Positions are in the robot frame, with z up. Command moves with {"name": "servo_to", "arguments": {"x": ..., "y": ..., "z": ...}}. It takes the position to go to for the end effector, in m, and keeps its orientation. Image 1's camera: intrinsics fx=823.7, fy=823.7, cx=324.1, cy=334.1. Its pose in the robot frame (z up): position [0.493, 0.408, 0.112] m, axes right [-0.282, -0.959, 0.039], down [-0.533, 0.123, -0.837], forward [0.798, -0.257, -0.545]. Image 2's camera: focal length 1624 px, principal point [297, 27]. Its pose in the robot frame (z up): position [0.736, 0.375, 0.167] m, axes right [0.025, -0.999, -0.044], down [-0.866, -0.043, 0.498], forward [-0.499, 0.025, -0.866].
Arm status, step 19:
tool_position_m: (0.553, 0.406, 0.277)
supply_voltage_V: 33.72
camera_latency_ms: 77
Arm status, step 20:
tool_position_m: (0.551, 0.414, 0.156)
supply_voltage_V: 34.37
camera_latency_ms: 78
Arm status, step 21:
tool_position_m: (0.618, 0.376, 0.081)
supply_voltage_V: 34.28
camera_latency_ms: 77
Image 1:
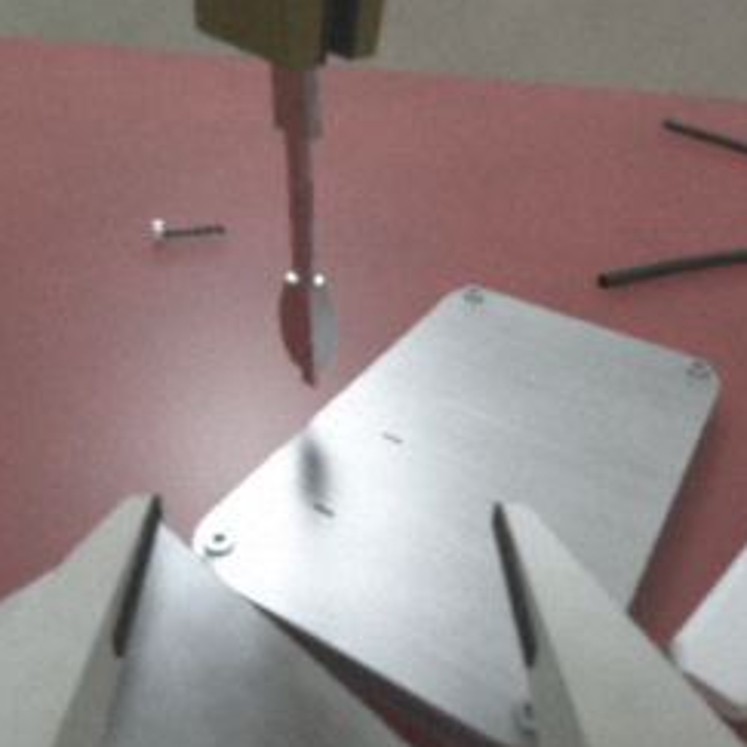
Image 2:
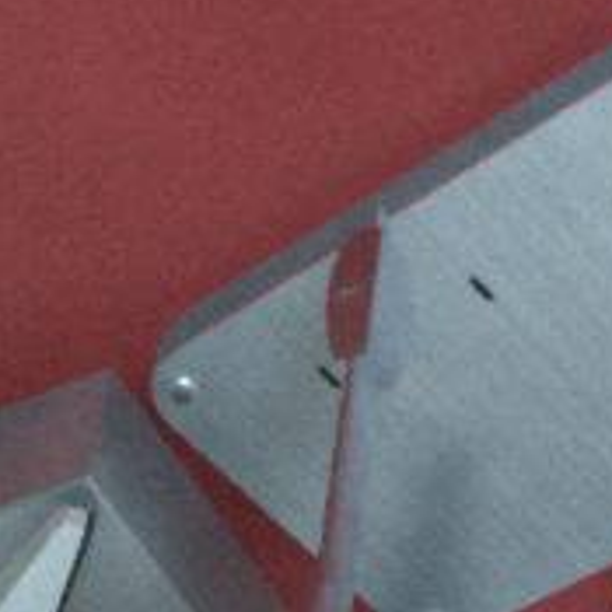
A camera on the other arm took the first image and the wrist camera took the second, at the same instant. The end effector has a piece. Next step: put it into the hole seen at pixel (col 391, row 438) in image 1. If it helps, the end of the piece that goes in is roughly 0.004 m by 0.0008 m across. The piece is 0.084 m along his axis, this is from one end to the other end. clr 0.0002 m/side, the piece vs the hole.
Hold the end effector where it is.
{"name": "servo_to", "arguments": {"x": 0.618, "y": 0.376, "z": 0.081}}

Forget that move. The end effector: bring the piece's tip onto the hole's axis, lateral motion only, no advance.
{"name": "servo_to", "arguments": {"x": 0.604, "y": 0.363, "z": 0.081}}

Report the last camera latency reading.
77 ms

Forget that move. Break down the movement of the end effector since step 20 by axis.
(0.067, -0.038, -0.075)
